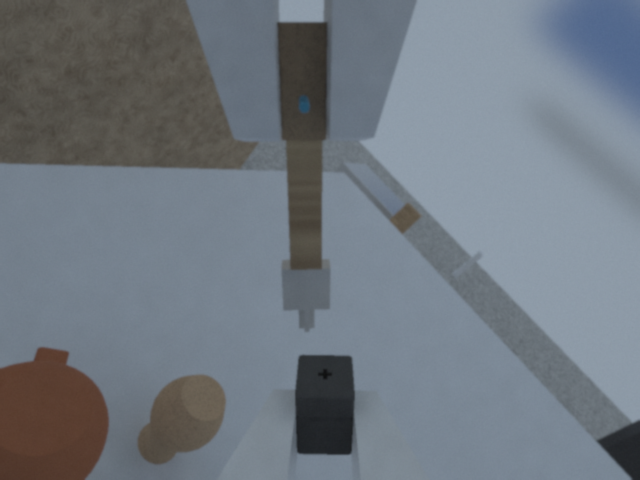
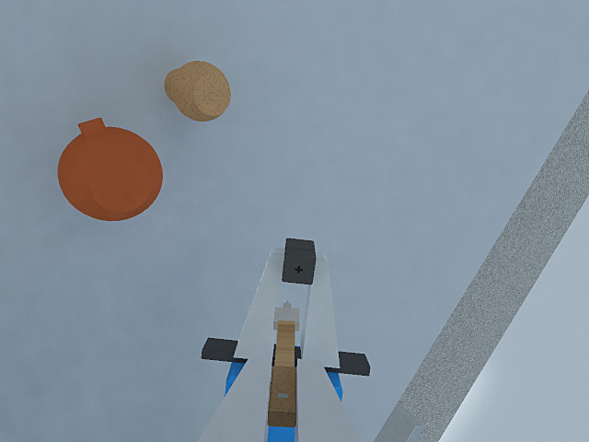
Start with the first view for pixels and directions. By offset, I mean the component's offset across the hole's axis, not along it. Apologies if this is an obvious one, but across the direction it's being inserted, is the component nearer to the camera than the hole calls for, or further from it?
nearer
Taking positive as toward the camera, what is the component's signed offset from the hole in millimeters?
+7.0 mm
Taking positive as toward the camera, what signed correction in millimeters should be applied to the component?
-7.0 mm
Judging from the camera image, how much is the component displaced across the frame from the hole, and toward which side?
4.5 mm toward the left
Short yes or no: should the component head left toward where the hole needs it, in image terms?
No
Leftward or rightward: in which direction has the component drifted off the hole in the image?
Leftward
